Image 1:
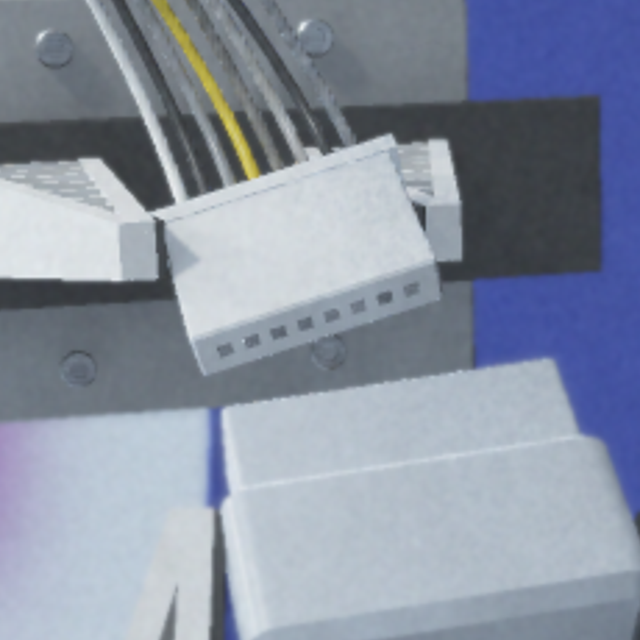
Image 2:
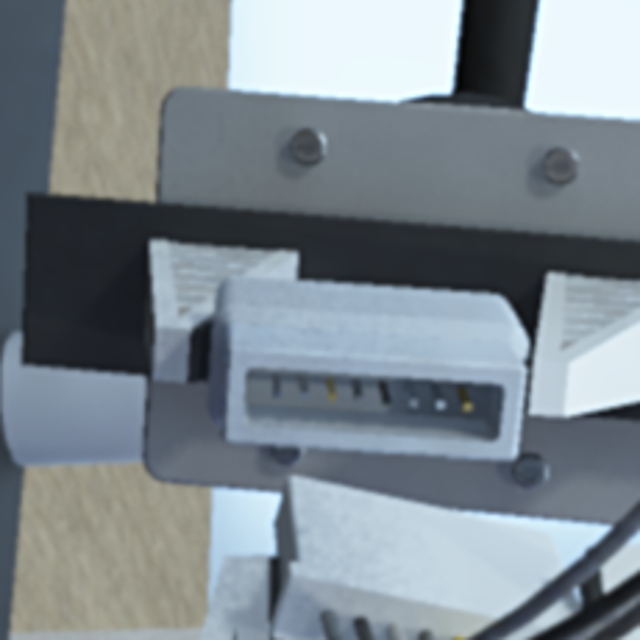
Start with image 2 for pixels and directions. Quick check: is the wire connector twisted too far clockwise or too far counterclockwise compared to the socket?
clockwise
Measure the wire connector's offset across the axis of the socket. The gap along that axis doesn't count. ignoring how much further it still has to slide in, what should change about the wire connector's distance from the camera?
make it closer
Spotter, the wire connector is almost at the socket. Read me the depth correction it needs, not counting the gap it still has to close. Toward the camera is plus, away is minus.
+6.2 mm
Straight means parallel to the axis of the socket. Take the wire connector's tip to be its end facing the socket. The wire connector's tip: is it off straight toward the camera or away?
Toward, by 6°.
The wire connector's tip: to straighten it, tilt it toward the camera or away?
Away, by 6°.
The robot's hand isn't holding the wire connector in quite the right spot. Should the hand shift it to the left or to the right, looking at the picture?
It should shift it to the left.
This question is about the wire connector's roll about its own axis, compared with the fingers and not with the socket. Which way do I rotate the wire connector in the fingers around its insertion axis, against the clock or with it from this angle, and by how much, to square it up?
Against the clock, 16°
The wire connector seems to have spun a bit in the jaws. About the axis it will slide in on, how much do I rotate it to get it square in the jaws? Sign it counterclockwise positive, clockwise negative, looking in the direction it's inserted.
16°
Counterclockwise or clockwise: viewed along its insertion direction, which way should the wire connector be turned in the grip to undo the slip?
It should be turned counterclockwise in the grip.
